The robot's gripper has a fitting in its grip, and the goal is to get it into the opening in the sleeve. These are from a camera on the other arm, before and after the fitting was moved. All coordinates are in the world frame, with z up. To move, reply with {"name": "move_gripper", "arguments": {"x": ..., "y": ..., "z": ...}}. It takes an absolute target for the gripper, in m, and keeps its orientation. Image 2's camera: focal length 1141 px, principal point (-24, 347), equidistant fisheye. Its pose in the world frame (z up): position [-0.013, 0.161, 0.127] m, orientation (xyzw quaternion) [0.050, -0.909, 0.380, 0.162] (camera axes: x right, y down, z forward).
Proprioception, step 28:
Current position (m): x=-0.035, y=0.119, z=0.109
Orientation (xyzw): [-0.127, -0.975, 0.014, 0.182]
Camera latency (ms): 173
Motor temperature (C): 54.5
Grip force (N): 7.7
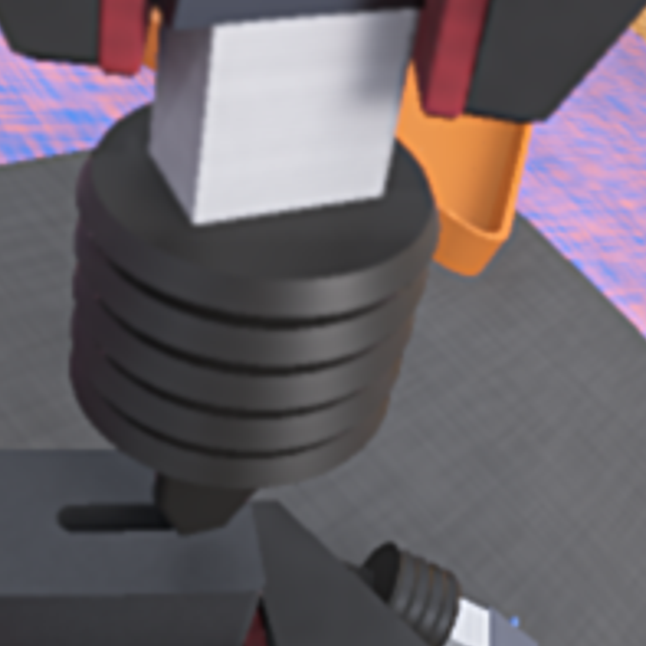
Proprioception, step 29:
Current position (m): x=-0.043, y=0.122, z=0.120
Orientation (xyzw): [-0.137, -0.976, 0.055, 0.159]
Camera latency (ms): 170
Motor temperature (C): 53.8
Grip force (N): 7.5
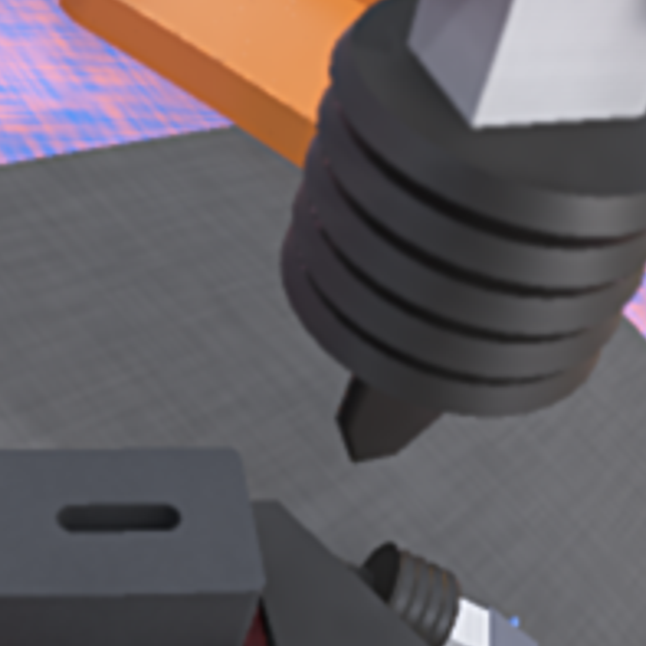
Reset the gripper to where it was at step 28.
{"name": "move_gripper", "arguments": {"x": -0.035, "y": 0.119, "z": 0.109}}
